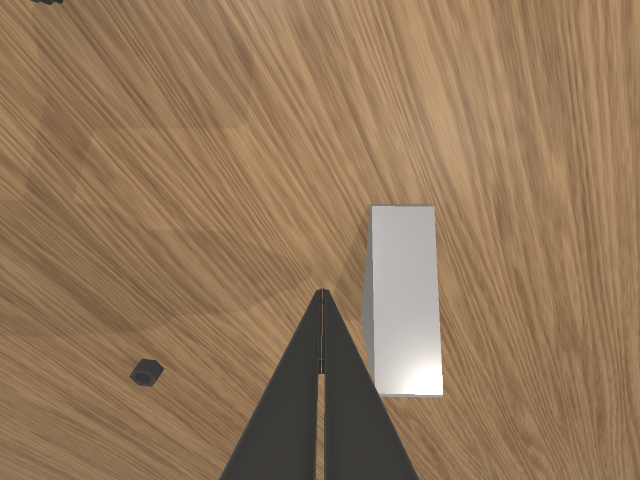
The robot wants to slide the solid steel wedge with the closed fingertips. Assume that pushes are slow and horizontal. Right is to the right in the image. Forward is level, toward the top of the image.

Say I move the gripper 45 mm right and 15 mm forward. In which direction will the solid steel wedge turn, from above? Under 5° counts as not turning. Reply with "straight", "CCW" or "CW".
CW

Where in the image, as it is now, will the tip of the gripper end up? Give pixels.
(423, 268)

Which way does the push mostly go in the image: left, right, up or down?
right
